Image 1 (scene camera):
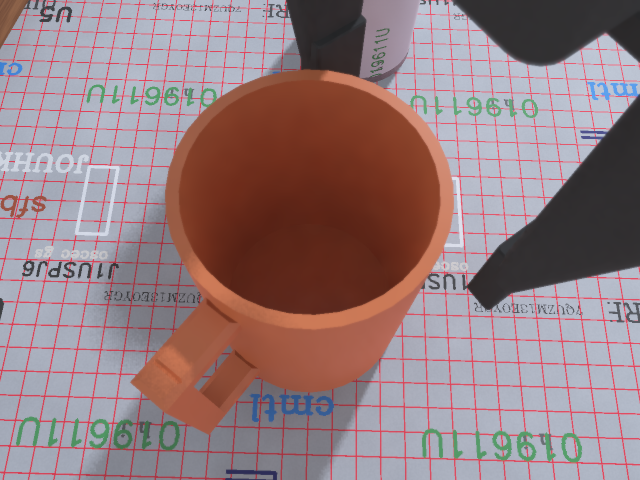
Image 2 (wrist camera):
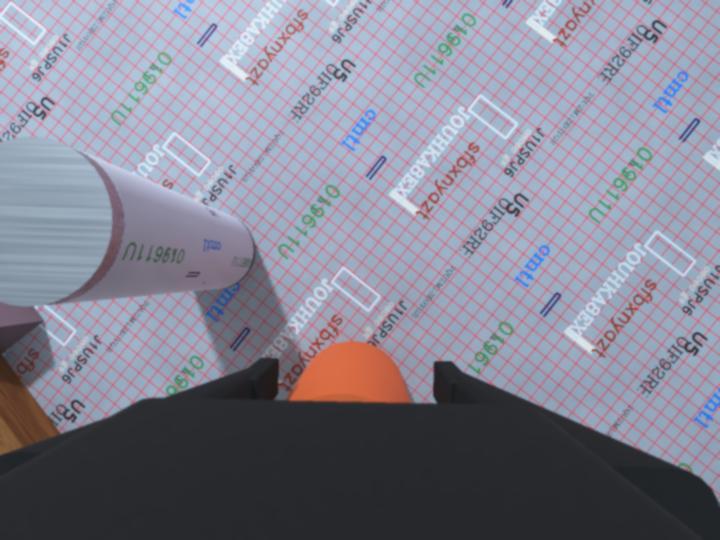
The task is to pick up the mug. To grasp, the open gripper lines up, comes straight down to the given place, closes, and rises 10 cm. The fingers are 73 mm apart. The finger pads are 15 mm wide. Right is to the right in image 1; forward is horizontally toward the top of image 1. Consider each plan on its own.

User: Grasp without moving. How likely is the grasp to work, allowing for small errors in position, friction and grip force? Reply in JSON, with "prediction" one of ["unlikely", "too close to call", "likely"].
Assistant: {"prediction": "unlikely"}

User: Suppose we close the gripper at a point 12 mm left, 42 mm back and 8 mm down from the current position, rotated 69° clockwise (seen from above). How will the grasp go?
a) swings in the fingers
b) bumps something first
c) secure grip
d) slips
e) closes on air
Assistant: b

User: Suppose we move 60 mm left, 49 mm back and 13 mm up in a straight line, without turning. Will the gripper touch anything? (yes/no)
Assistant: yes
